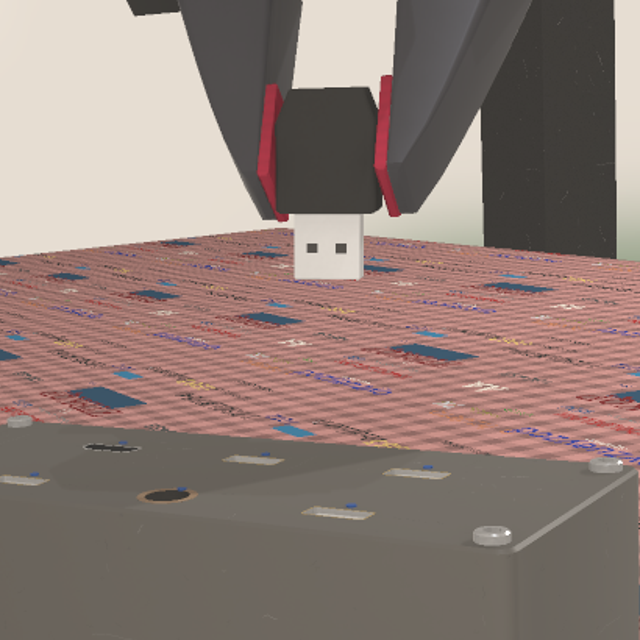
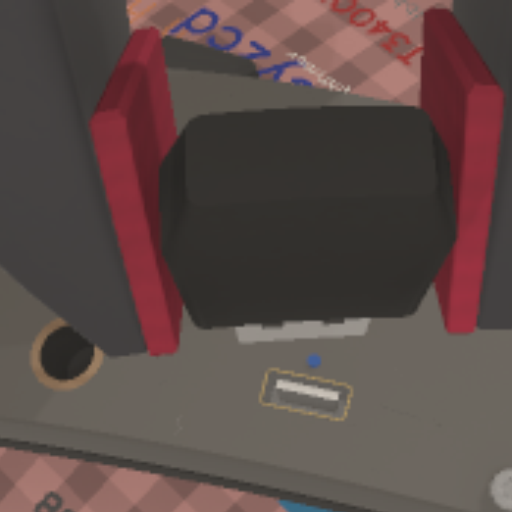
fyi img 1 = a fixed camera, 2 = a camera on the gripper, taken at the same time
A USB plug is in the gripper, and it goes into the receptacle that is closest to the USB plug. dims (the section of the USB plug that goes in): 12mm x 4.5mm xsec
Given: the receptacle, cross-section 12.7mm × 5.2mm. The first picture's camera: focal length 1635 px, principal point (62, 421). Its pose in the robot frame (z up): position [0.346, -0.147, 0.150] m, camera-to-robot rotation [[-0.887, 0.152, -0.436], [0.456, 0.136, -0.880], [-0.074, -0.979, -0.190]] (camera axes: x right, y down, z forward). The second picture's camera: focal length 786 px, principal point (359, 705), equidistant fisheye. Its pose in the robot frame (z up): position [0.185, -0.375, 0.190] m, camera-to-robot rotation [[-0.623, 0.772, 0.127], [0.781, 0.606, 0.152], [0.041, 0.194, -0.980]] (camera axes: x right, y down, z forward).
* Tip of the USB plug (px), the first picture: (329, 277)
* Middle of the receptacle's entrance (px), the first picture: (337, 513)
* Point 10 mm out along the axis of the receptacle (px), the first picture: (335, 461)
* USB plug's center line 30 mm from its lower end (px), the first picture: (328, 110)
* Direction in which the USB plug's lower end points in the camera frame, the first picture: [0.04, 0.98, 0.22]
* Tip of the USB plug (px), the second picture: (300, 317)
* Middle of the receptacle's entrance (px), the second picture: (305, 394)
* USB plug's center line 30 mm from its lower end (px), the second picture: (308, 181)
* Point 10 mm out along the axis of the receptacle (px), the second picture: (304, 380)
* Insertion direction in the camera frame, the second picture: [-0.04, -0.19, 0.98]
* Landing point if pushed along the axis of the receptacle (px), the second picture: (310, 402)
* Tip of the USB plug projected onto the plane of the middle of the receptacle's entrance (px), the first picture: (339, 515)
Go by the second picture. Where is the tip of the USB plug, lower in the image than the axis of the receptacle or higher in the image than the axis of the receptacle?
Lower
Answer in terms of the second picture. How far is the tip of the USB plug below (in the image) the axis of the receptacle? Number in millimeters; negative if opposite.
1.3
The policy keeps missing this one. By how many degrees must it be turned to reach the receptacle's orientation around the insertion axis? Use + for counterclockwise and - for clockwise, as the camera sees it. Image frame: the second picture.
-17°
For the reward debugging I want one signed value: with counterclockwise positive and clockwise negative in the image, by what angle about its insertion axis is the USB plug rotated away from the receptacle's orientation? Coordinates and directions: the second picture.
17°
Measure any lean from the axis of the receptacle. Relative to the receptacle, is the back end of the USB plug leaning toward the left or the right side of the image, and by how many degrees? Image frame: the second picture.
Toward the right side, 3 degrees
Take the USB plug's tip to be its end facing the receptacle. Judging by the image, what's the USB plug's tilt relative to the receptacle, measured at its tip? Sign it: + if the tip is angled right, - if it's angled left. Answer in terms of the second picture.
-3°
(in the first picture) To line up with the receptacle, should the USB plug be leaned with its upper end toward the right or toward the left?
Its upper end should be leaned toward the left.
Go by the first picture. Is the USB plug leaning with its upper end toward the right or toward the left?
Its upper end is leaning toward the right.
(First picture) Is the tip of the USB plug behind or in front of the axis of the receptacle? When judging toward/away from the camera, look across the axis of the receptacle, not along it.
In front
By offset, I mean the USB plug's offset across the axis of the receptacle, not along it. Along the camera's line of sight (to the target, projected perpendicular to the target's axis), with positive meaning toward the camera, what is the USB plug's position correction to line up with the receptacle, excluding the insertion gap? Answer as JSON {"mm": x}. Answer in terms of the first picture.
{"mm": -1.5}
